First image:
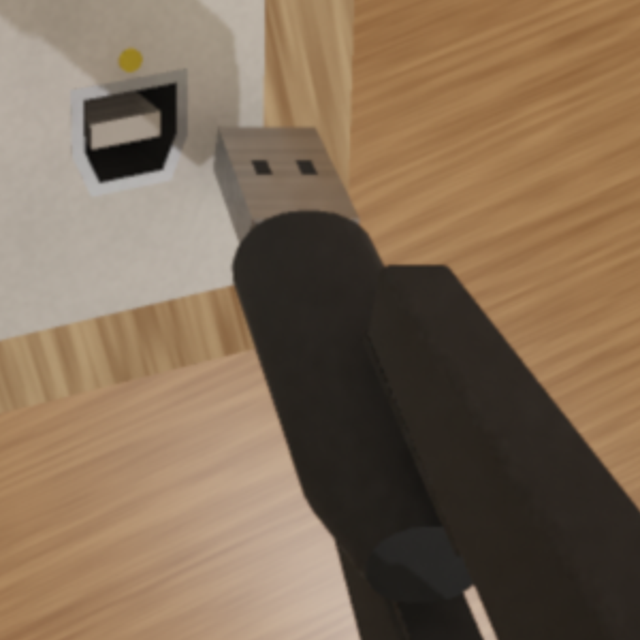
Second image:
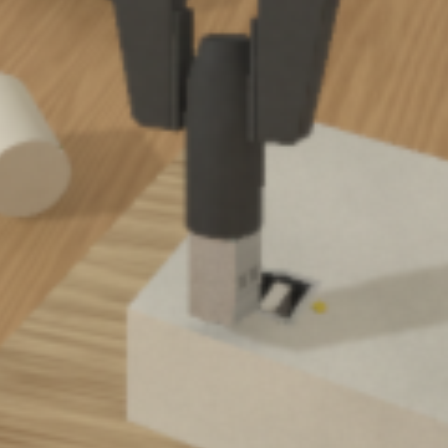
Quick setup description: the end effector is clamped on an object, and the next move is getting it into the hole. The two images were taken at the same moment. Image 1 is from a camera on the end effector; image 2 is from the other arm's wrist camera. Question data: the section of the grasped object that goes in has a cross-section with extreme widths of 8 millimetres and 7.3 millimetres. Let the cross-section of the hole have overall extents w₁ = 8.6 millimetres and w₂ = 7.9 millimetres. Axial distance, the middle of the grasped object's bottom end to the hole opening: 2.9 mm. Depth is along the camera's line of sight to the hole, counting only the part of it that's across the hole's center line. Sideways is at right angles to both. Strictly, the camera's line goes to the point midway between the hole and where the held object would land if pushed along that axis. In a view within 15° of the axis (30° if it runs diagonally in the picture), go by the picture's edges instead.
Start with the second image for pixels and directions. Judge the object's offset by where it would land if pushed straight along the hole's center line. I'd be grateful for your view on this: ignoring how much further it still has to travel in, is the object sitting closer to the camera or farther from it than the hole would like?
closer
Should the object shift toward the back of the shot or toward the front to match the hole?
Toward the back
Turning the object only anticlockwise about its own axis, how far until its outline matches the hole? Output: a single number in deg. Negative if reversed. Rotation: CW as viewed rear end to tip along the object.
1
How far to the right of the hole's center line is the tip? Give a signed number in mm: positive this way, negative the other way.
-6.9
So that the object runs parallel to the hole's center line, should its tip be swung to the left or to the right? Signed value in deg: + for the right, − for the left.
-3
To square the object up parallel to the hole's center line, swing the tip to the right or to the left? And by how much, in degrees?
left, 3 deg
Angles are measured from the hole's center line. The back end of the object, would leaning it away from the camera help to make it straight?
No
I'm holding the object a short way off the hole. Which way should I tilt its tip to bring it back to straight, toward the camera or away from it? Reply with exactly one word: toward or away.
away
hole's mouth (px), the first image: (130, 134)
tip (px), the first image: (260, 160)
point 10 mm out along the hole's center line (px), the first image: (191, 188)
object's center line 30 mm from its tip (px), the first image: (382, 457)
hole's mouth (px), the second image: (274, 292)
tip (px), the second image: (222, 313)
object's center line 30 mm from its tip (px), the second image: (226, 94)
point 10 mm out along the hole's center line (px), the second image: (279, 236)
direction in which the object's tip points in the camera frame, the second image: [-0.01, 0.97, 0.23]
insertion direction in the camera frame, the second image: [-0.03, 0.83, 0.55]
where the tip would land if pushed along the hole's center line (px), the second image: (221, 330)
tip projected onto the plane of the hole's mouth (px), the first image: (242, 145)
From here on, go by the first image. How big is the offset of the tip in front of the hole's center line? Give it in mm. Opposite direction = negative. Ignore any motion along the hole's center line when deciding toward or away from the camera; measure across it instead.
-9.7
